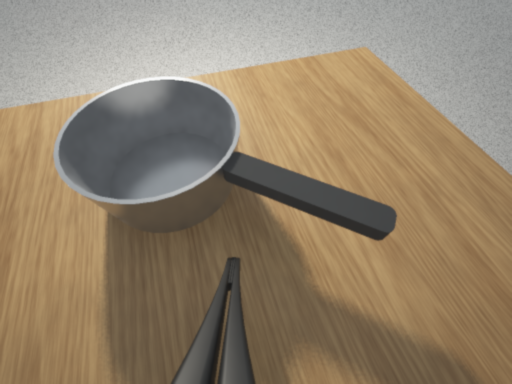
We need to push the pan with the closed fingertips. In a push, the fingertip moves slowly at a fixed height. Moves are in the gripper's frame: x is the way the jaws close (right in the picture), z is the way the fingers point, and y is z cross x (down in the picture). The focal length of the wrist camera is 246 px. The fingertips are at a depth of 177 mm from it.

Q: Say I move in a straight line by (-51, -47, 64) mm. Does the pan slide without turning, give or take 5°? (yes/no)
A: yes

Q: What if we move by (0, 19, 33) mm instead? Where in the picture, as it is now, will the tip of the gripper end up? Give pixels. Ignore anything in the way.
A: (237, 256)

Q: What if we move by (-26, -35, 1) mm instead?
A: (194, 215)

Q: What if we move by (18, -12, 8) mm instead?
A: (260, 239)

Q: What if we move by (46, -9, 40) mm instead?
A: (291, 224)
